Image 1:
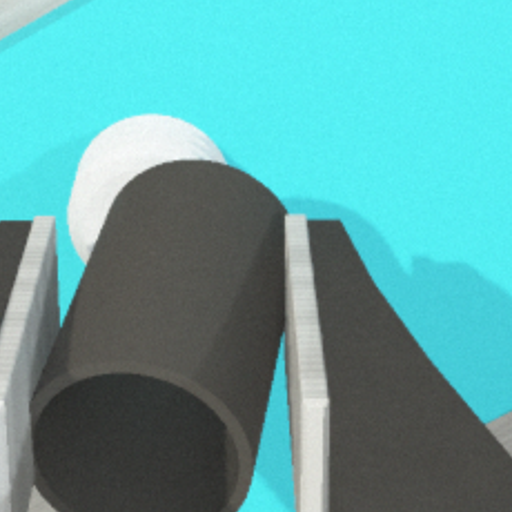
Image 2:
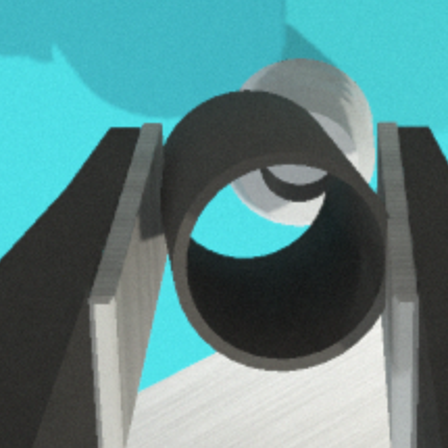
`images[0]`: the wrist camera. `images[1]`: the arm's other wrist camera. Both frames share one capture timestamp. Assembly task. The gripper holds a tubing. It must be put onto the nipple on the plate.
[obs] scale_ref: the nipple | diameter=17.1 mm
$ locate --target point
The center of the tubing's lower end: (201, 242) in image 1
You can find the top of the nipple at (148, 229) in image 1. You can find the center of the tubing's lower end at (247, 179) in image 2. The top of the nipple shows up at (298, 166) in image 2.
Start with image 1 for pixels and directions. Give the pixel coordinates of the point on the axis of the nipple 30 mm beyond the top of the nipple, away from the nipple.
(132, 359)

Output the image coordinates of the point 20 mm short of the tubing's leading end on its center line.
(165, 361)

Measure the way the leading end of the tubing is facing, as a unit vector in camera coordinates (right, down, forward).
[0.14, -0.50, 0.86]

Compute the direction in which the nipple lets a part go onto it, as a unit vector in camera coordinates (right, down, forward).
[-0.01, -0.34, 0.94]

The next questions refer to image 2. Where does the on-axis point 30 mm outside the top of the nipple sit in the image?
(294, 293)

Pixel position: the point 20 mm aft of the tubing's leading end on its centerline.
(268, 224)

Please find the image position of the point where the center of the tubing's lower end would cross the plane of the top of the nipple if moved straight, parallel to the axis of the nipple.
(248, 166)

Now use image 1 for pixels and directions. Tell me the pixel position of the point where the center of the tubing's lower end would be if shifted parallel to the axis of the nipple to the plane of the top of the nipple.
(202, 229)

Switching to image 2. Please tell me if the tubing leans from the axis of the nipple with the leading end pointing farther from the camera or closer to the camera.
Farther

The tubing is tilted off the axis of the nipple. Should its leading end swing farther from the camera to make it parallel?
No

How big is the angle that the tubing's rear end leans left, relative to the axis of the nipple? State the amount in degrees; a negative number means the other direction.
-8

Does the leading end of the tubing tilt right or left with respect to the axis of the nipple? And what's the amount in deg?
8° left
